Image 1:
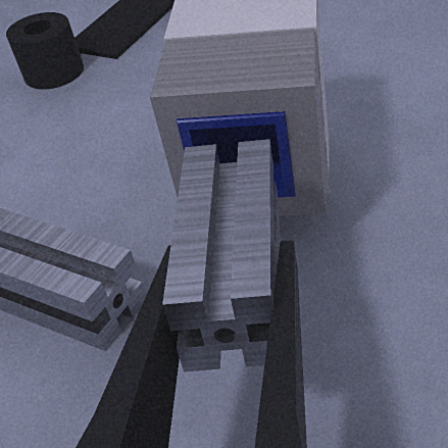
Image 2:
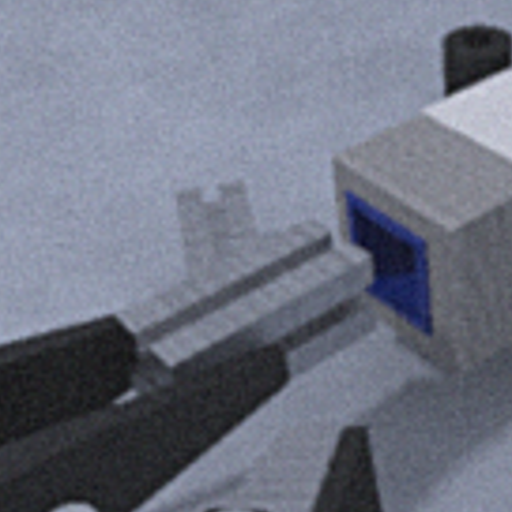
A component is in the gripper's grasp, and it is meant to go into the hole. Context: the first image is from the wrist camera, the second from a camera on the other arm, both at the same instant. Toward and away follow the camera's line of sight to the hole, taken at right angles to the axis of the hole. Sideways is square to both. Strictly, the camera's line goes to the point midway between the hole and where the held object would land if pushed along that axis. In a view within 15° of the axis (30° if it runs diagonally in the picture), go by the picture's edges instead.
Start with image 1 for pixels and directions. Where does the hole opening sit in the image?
(238, 161)
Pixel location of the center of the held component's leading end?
(233, 177)
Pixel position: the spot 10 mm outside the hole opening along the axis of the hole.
(235, 186)
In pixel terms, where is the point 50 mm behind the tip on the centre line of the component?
(225, 334)
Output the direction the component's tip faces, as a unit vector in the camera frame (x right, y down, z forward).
[-0.03, -0.67, 0.74]
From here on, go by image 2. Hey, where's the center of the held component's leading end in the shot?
(342, 273)
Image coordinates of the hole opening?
(386, 265)
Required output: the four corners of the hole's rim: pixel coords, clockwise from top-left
(352, 206), (415, 248), (420, 323), (360, 280)
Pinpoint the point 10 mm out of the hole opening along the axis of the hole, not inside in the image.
(351, 284)
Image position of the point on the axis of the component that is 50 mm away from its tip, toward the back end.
(151, 378)
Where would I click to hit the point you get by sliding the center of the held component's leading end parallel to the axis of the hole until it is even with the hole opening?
(385, 249)
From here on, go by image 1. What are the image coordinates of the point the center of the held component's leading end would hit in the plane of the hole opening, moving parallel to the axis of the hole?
(237, 146)
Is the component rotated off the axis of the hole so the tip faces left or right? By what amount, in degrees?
Left, 2°
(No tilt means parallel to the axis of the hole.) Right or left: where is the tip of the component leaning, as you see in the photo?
left
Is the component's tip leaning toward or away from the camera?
It's leaning away from the camera.
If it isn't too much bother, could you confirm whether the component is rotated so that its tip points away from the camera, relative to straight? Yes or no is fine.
Yes
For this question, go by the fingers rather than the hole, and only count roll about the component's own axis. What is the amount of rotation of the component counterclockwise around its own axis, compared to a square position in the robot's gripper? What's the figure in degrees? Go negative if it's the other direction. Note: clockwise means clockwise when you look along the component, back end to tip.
0
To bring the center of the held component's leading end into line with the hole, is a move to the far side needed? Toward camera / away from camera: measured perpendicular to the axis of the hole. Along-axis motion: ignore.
Yes
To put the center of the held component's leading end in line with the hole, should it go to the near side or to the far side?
Far side
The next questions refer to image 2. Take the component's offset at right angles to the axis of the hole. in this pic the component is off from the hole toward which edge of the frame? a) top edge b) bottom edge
a
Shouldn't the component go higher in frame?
No
